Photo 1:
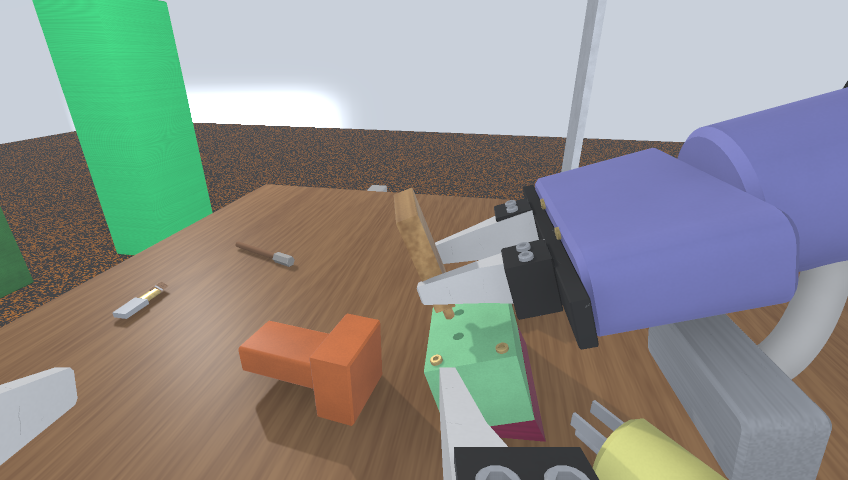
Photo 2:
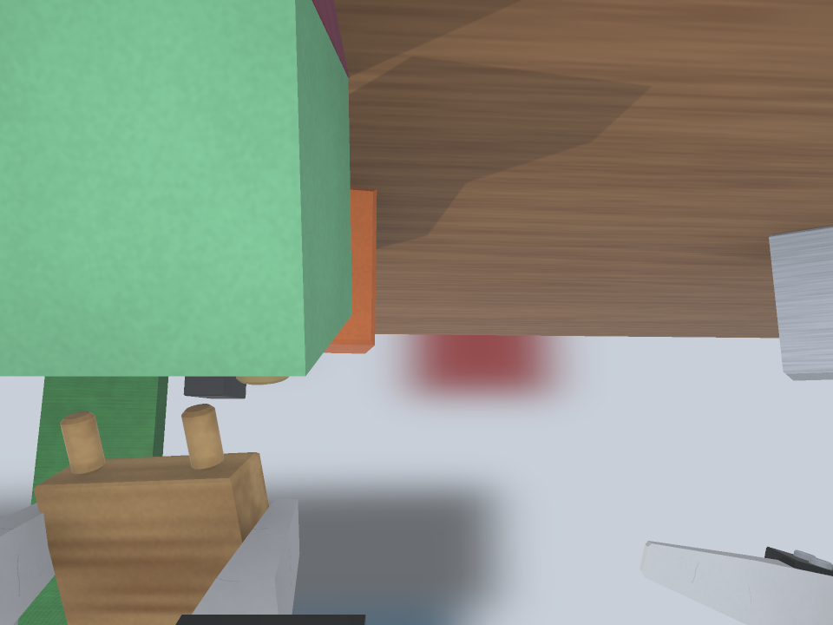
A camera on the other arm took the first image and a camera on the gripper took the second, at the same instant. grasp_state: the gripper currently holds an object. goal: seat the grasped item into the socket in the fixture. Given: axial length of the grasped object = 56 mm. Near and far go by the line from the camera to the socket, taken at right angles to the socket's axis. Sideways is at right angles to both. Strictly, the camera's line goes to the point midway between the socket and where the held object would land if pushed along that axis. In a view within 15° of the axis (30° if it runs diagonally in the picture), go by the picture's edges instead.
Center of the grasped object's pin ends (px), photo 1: (447, 304)
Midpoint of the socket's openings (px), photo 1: (458, 323)
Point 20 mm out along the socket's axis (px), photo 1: (447, 289)
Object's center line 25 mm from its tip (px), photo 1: (429, 263)
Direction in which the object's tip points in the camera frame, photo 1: [0.34, 0.82, 0.46]
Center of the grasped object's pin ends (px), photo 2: (135, 411)
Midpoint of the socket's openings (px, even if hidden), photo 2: (120, 330)
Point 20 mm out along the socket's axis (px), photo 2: (130, 468)
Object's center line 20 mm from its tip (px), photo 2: (162, 537)
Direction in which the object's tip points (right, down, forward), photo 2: [-0.12, -0.98, -0.18]
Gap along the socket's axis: 12 mm
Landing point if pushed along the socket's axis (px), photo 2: (129, 327)
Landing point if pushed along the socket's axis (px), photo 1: (454, 324)

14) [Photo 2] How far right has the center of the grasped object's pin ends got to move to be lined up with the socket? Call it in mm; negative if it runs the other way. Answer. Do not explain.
-1

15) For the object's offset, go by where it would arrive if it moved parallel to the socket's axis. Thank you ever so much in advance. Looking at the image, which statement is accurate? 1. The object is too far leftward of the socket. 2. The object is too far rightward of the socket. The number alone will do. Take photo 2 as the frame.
2

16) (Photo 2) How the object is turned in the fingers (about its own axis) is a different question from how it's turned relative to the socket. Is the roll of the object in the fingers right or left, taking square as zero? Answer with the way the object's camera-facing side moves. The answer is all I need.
Left

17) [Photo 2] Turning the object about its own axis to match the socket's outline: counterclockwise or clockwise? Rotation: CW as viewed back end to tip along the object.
Clockwise

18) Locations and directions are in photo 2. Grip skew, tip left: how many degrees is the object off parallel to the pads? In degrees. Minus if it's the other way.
+7

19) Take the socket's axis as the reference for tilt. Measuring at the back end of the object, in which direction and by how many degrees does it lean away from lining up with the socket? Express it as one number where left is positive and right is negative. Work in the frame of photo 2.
-7°
